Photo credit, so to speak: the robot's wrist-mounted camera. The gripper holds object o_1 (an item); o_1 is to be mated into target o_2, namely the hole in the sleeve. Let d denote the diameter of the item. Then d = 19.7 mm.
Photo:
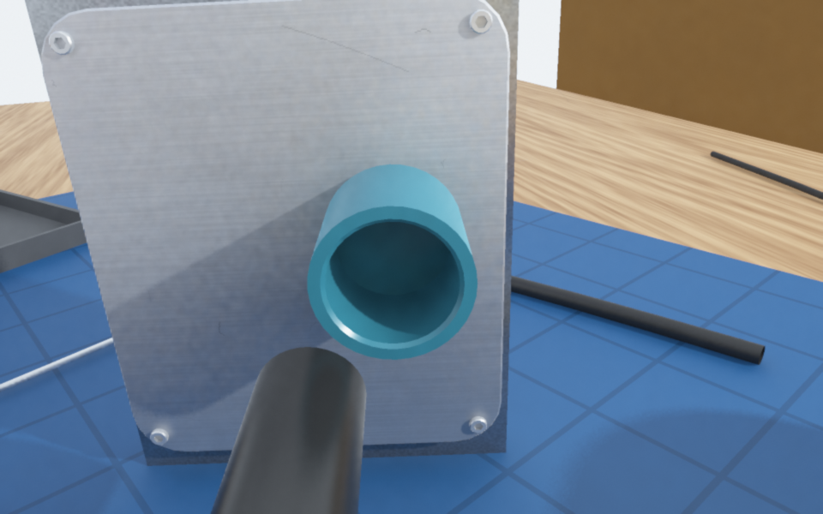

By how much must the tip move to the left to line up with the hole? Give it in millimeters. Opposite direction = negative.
-11.5
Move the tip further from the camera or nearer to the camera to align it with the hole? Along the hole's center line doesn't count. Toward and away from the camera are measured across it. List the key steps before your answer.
Tip at (311, 394), hole at (392, 287)
Gap along the axis ≈ 1.4 mm
Pushed straight in, it lands at (312, 389)
Its miss has a component of 111.2 px further from the camera
Scale that way ≈ 4.98 px/mm
Offset = 111.2 / 4.98 = 22.3 mm
Answer: Nearer
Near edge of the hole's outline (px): (402, 223)
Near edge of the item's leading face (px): (315, 347)
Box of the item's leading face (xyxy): [255, 347, 366, 437]
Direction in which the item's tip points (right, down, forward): [0.00, -0.41, 0.91]
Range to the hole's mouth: 10.4 cm
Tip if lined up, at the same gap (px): (392, 290)
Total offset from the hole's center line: 25.1 mm
